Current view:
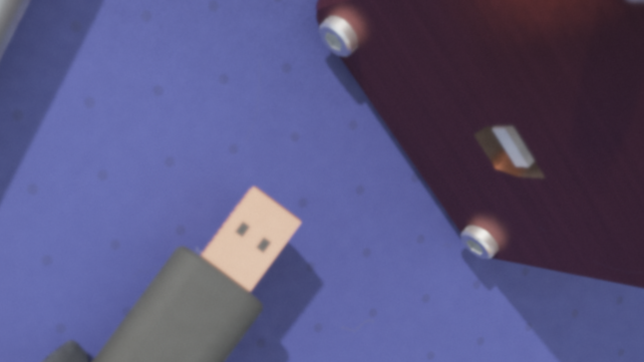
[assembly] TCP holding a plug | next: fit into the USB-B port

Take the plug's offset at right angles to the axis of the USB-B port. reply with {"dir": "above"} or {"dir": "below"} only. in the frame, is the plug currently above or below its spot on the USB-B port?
{"dir": "above"}

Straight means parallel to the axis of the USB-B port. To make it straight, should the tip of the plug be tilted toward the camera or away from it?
The tip should be tilted 6.2° away from the camera.

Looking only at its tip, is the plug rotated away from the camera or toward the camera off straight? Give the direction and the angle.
Toward the camera, 6.2°

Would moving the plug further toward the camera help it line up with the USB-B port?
Yes

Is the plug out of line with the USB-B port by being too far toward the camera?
No

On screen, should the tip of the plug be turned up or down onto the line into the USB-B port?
down

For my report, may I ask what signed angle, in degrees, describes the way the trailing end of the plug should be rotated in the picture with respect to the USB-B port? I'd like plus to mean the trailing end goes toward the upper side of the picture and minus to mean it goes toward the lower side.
+8.7°

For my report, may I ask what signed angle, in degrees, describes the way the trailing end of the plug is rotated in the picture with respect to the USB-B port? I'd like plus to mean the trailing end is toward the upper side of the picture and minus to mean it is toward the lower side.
-8.7°
